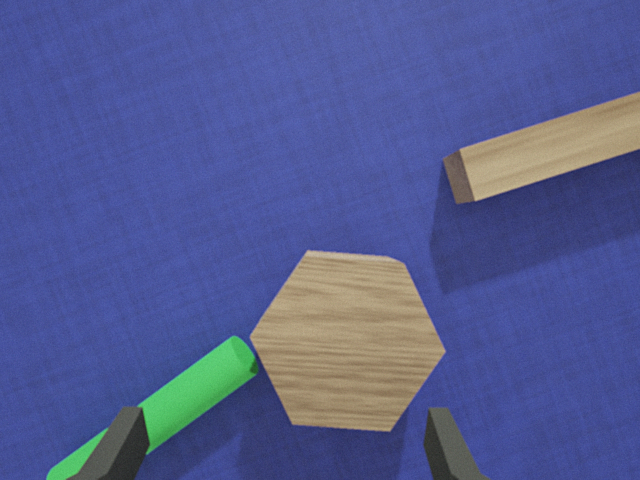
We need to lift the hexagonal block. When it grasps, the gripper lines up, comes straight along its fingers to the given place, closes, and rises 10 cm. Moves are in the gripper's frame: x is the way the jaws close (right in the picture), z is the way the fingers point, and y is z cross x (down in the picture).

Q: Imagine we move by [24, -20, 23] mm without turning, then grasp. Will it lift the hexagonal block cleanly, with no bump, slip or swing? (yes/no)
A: yes

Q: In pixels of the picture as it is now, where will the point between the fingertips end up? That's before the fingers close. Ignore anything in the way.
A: [349, 341]

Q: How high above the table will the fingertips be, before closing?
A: 28 mm

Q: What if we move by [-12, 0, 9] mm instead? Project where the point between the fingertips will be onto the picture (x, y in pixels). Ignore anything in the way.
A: [257, 407]

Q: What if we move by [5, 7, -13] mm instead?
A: [300, 474]

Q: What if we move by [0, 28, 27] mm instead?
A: [292, 425]
